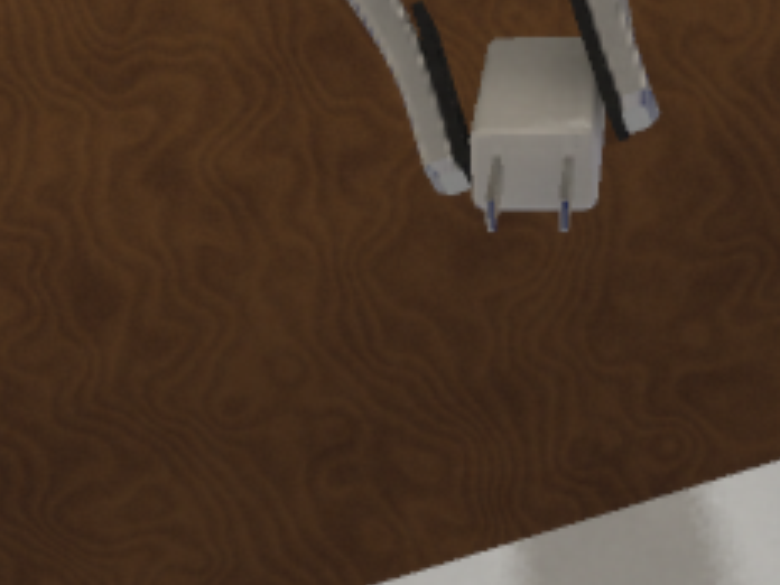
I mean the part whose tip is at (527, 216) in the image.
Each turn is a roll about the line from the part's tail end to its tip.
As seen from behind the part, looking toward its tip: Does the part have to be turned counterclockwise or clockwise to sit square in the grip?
clockwise

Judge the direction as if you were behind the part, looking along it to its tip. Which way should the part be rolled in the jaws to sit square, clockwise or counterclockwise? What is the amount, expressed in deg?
clockwise, 17°
